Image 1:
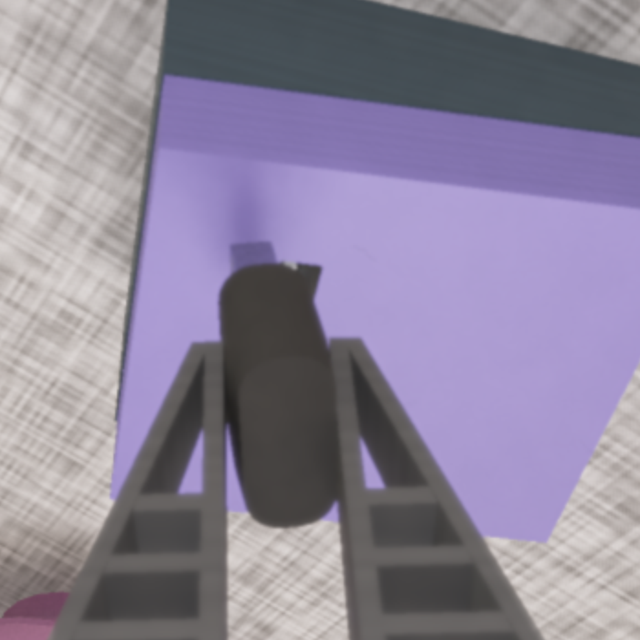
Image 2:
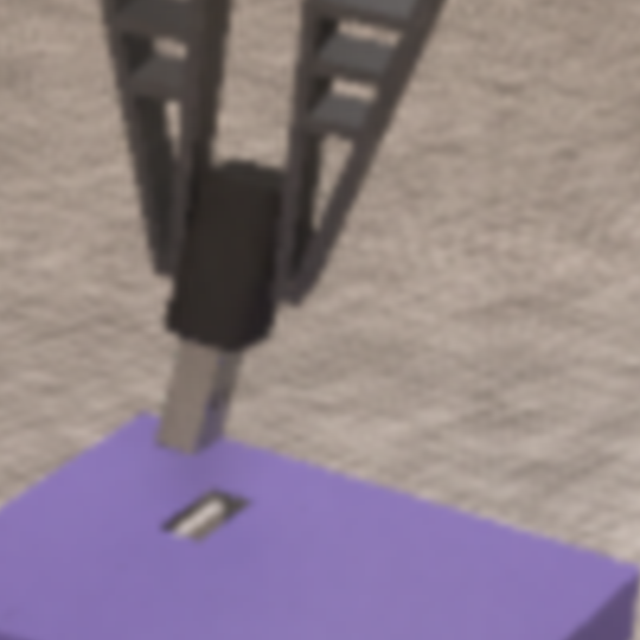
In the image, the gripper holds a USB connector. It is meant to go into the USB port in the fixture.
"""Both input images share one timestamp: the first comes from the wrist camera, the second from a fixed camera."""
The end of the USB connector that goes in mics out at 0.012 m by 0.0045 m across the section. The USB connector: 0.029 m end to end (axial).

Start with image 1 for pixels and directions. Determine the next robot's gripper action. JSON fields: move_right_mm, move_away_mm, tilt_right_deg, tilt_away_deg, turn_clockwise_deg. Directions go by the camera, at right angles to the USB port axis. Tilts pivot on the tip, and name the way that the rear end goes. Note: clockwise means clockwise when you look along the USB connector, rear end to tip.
{"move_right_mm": 4.1, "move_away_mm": 6.2, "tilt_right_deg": -6, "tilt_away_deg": 14, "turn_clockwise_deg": 11}
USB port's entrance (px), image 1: x=290, y=305
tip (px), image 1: x=252, y=292
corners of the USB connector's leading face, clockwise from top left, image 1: x=228, y=243, x=271, y=239, x=275, y=340, x=234, y=343
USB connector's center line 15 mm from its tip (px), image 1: x=269, y=362
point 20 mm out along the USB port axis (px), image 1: x=298, y=437
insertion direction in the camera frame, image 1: [0.00, -0.65, 0.76]
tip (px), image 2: x=187, y=442
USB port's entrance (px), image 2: x=206, y=514
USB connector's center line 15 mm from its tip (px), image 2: x=223, y=306
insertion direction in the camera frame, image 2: [-0.19, 0.85, 0.49]
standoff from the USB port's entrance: 5 mm
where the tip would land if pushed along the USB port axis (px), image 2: x=183, y=483
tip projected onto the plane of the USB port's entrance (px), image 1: x=251, y=264
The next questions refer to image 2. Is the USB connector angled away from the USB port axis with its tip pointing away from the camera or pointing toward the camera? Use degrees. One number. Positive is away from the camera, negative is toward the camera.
-12
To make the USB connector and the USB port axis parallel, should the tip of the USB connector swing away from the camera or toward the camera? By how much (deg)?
12 degrees away
